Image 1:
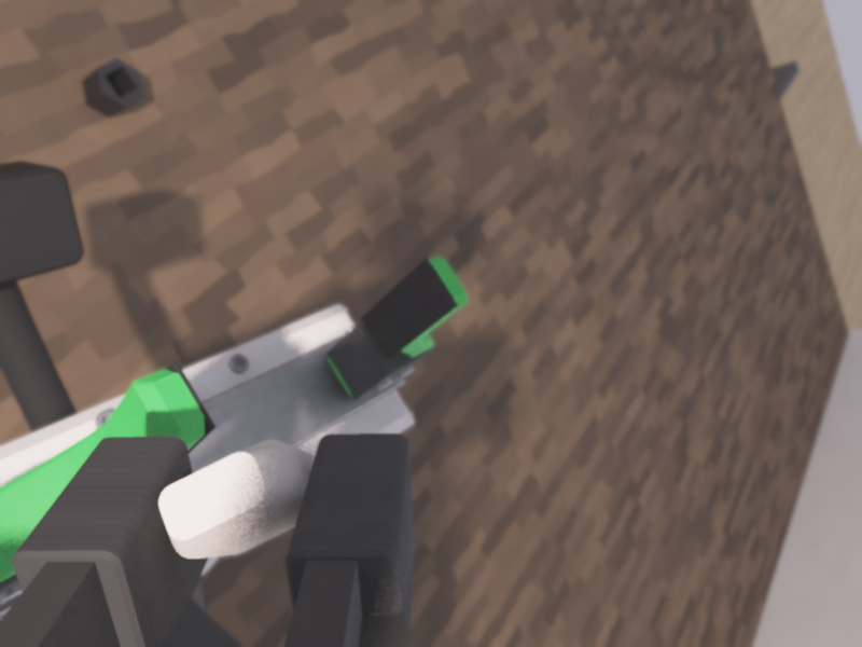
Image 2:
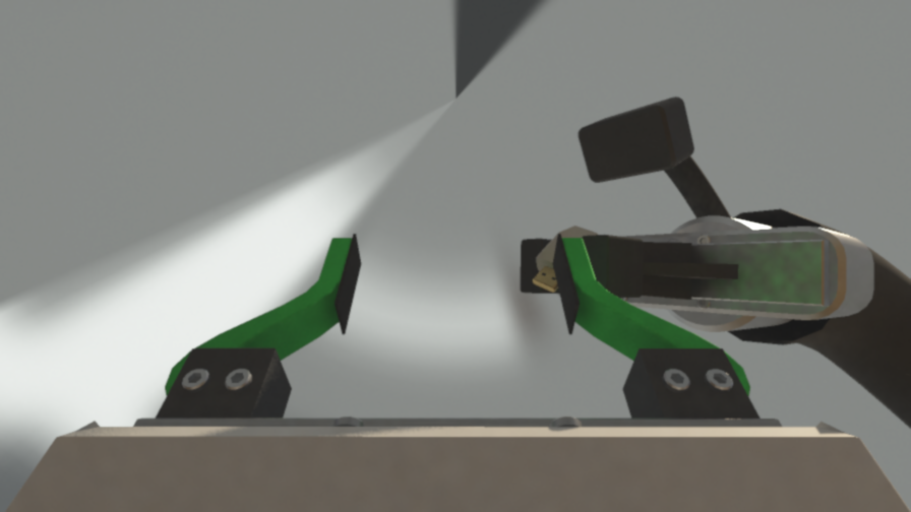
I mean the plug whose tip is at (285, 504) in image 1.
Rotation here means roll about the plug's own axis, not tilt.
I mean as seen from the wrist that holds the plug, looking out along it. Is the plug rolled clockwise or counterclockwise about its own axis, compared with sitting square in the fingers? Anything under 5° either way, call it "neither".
counterclockwise
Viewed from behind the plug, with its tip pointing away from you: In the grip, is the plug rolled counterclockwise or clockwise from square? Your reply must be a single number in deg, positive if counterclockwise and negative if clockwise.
25
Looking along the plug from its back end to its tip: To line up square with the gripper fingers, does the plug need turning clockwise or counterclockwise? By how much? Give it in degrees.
25° clockwise
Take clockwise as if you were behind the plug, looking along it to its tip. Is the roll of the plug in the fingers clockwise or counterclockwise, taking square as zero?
counterclockwise
